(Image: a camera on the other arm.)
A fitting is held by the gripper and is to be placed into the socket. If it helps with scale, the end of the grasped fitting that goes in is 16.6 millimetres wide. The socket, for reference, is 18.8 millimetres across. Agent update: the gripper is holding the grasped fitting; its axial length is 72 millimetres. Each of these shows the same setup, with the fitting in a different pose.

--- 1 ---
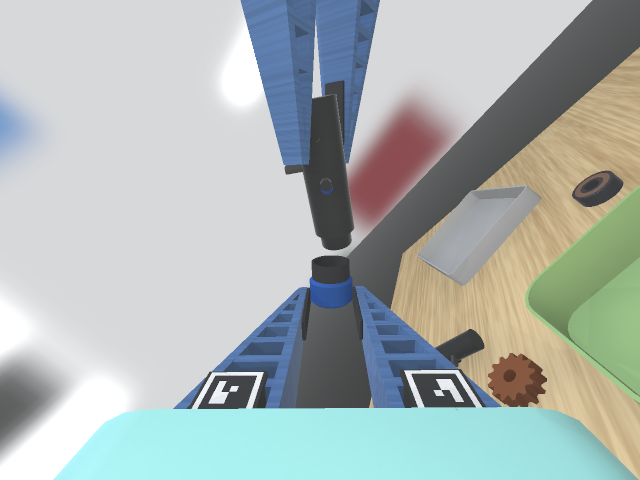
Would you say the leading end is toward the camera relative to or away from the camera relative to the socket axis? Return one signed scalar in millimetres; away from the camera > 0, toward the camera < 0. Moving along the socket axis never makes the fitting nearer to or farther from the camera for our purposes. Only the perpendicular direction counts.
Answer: -2.1
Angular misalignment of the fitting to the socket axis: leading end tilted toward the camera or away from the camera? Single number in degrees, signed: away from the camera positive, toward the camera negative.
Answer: 14
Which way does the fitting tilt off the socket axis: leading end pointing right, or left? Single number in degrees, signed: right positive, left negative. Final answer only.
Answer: 8
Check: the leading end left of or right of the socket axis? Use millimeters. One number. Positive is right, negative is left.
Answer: 3.9

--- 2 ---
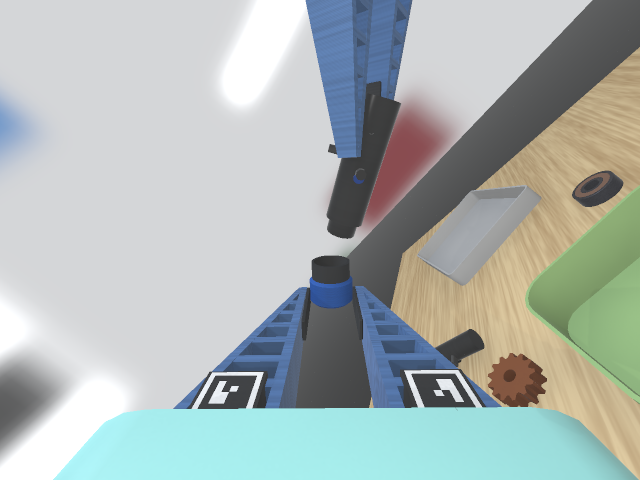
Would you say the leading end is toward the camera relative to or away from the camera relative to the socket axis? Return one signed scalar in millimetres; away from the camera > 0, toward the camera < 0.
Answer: 9.0
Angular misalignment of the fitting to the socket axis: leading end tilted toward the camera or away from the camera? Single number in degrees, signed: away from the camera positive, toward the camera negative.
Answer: 9
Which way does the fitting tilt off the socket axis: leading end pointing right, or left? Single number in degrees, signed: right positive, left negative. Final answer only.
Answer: -16
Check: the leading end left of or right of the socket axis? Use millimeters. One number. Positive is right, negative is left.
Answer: 6.0

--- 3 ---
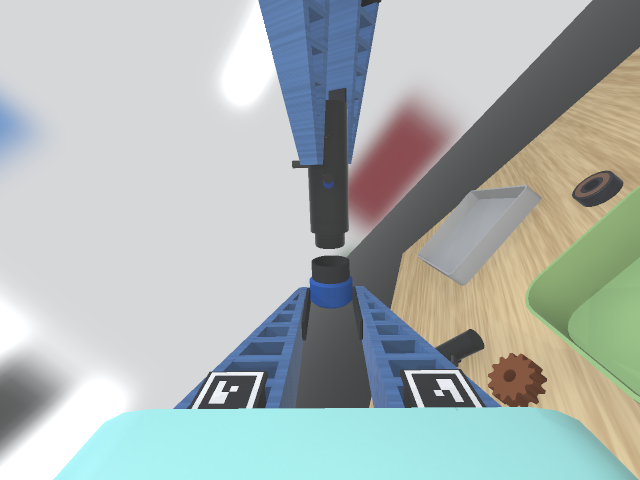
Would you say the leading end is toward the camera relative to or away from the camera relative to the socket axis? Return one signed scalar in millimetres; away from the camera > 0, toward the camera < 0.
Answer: 0.0
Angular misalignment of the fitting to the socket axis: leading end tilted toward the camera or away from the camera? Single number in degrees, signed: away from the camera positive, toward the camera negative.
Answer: 0
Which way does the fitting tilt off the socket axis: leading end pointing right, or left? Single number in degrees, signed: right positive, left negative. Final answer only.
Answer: 0
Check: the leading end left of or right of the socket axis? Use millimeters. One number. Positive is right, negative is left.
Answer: 0.0

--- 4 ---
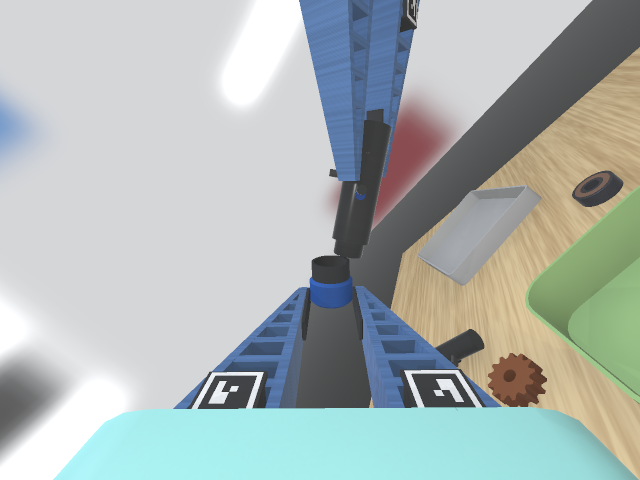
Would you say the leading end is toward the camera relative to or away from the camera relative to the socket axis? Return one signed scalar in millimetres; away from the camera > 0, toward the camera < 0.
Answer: 4.6
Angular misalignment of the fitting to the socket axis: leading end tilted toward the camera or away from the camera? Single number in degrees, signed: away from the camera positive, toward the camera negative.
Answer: -7
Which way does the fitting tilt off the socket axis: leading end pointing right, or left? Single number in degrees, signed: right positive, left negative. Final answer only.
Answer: -11
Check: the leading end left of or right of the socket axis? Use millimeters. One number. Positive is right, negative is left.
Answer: 9.8

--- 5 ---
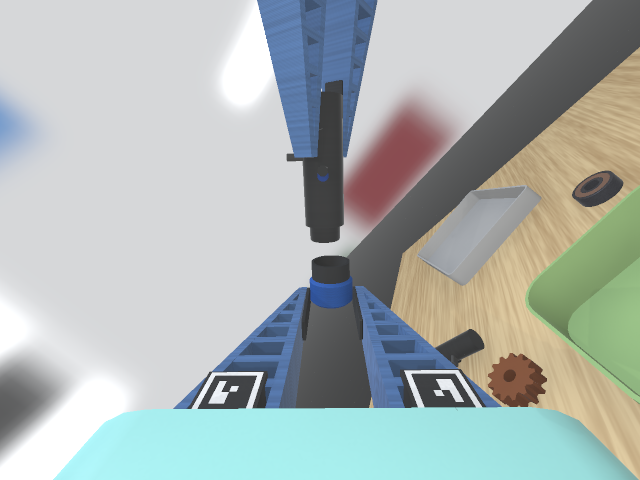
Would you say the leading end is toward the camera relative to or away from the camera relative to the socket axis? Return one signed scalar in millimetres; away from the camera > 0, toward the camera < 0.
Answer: -0.1
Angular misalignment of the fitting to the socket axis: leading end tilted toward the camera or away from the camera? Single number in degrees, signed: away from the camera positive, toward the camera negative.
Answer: 1
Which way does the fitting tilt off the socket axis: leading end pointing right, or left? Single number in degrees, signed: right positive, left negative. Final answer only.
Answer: 0
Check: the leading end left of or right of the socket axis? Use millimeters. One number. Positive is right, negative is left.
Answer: -2.6

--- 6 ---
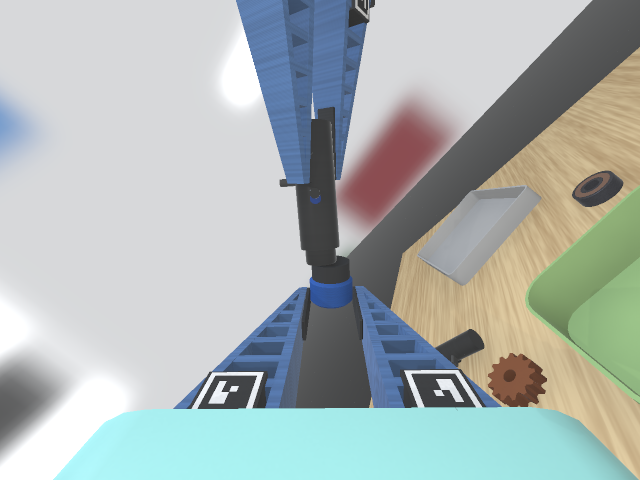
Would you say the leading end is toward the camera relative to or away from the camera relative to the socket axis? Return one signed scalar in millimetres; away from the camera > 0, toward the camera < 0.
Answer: -5.6
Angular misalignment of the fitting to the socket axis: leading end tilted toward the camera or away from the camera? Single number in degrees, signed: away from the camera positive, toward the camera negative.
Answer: -7
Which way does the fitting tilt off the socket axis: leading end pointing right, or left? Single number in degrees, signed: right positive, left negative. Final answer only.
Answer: 3
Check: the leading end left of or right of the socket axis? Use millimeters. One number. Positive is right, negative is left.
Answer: -5.1

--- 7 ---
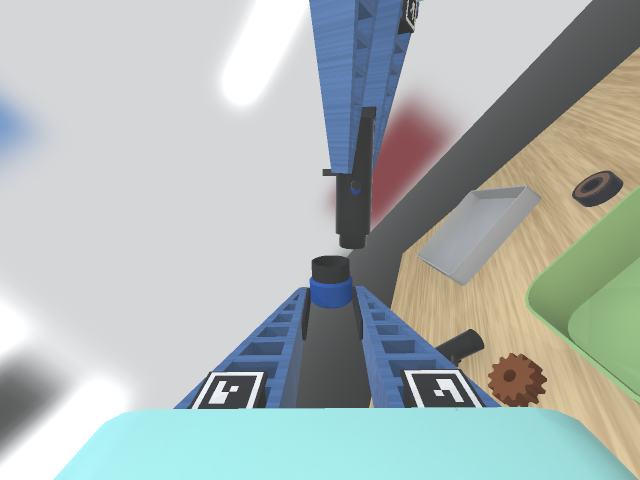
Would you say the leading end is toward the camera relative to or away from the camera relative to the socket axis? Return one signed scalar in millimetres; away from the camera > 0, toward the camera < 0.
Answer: 16.6
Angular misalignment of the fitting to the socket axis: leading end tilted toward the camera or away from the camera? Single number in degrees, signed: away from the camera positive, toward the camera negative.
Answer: -1
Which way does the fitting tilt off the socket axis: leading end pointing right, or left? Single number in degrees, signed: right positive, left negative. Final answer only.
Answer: -2
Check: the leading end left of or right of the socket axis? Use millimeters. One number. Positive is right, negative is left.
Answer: 13.2

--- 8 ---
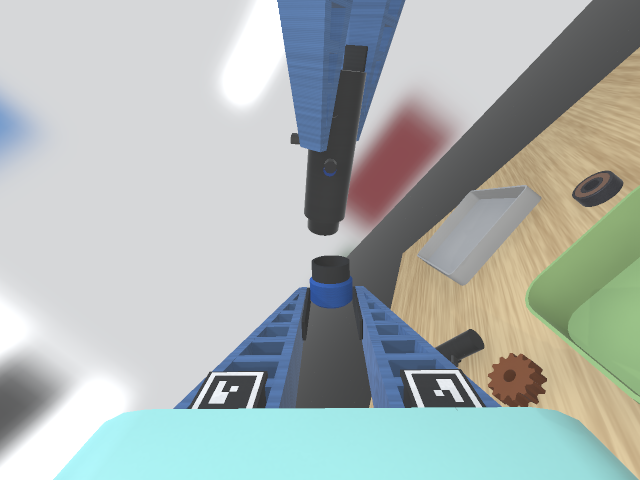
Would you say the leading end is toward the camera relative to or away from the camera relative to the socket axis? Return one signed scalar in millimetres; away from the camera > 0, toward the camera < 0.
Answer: -6.0
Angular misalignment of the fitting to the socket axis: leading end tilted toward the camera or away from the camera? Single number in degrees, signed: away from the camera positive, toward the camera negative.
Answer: 17
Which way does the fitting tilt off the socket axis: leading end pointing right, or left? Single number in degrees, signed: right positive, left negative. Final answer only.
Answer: -7
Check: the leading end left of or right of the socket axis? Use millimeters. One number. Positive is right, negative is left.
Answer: -3.6
